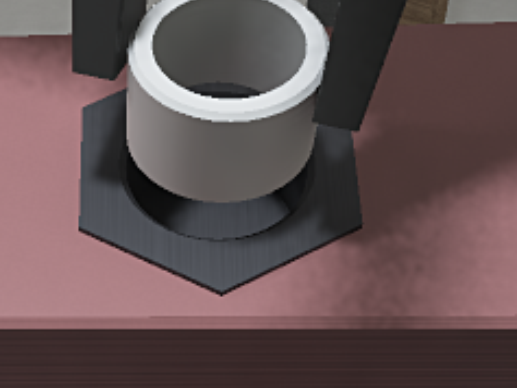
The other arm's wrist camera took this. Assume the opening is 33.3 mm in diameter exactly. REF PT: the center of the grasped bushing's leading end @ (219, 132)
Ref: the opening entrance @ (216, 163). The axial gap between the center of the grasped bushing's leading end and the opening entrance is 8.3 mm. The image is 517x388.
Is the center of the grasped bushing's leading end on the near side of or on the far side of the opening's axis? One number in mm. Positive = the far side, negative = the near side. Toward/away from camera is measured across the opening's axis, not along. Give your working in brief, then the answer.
Leading end at (219, 132), opening at (216, 163)
Gap along the axis ≈ 8.3 mm
Pushed straight in, it lands at (216, 162)
Its miss has a component of 0.1 px to the far side
Scale that way ≈ 4.16 px/mm
Offset = 0.1 / 4.16 = 0.0 mm
Answer: 0.0
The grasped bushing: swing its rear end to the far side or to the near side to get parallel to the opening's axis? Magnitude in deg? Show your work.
If it were straight, the grasped bushing would be seen about 42° from end-on
It's seen about 44° from end-on
Its rear end leans 44 - 42 = 2° to the far side, so its leading end points to the near side
Answer: 2 deg to the near side
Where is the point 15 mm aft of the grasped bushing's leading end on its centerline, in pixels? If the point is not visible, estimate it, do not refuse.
(226, 68)
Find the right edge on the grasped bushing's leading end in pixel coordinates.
(313, 138)
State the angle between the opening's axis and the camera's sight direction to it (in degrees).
41
